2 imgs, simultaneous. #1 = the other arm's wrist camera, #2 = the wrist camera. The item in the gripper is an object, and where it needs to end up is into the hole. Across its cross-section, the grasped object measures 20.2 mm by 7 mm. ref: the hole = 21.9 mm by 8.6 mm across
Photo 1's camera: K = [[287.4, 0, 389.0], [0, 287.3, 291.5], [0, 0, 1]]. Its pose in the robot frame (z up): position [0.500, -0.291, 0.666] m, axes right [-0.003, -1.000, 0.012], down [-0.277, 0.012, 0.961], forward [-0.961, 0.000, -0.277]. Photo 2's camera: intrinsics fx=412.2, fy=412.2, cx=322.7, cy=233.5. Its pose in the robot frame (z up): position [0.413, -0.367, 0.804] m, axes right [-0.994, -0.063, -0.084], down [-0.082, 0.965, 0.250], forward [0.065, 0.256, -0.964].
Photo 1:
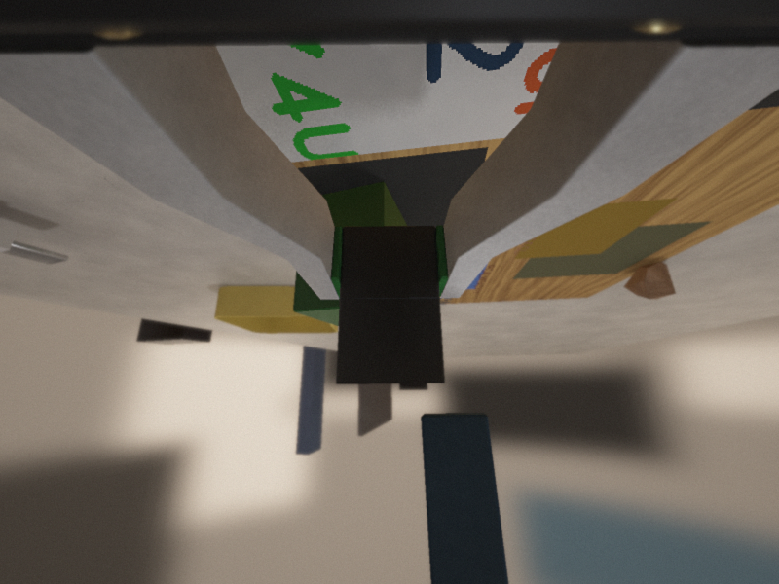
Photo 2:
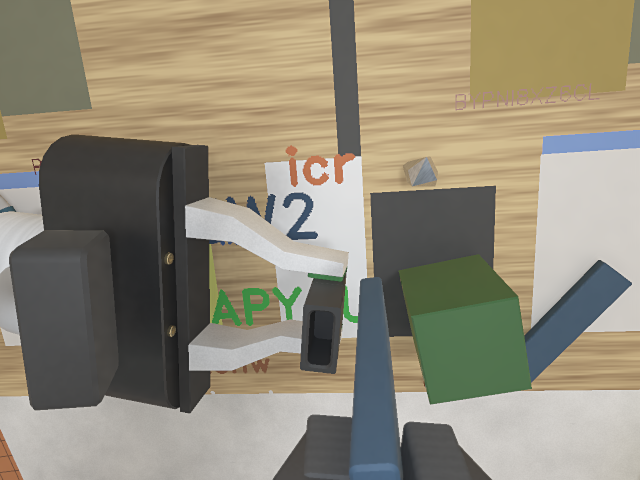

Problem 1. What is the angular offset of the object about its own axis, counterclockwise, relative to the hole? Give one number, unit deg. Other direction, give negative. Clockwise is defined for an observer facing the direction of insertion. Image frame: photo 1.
+13

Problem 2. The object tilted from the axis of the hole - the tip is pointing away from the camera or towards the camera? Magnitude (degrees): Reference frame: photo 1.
0°

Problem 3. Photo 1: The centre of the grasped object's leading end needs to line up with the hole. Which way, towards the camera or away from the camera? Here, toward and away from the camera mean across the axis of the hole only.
Towards

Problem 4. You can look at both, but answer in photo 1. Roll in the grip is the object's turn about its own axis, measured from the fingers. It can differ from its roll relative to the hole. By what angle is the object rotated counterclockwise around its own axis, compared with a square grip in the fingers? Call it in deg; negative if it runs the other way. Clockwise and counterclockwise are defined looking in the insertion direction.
+13

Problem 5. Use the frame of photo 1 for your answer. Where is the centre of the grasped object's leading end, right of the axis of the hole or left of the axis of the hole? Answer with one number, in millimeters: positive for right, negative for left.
+17.6

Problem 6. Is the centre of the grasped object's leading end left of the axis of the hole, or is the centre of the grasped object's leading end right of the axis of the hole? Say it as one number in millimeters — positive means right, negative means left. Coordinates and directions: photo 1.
+17.6

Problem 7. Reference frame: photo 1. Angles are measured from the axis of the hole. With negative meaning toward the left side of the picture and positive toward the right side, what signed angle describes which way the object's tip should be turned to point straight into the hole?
+2°

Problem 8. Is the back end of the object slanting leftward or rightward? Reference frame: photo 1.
It slants rightward.
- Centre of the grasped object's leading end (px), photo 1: [453, 413]
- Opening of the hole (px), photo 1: [390, 383]
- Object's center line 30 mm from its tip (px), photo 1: [464, 528]
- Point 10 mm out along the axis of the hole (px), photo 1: [390, 424]
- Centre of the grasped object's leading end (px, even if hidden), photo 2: [374, 306]
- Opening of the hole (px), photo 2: [320, 339]
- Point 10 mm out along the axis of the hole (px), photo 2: [316, 354]
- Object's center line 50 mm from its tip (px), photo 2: [377, 400]
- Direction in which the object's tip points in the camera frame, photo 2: [0.11, -0.23, 0.97]
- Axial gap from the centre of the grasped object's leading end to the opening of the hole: 9.4 mm
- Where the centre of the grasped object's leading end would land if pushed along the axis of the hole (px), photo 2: [373, 294]
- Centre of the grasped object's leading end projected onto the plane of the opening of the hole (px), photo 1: [451, 382]
